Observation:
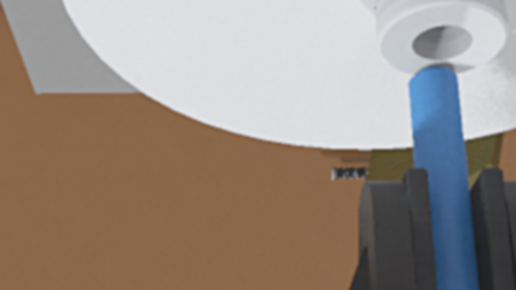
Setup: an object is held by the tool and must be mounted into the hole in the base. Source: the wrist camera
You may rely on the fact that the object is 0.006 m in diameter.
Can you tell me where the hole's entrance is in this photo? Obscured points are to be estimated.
(442, 43)
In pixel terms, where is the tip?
(432, 76)
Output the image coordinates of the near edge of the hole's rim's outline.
(440, 25)
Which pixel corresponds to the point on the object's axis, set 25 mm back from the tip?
(449, 271)
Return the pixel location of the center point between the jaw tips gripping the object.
(443, 186)
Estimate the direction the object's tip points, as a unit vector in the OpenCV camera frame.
[0.00, -0.94, 0.35]
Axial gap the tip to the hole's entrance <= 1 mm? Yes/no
Yes
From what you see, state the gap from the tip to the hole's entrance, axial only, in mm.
0.3 mm
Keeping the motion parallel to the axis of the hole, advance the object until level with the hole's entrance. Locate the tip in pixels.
(432, 75)
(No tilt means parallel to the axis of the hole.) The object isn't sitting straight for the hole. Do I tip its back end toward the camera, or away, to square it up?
Toward
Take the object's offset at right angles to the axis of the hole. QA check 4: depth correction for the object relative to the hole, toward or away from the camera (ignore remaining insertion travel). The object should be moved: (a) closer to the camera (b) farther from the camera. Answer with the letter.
a
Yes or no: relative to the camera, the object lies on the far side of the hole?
Yes
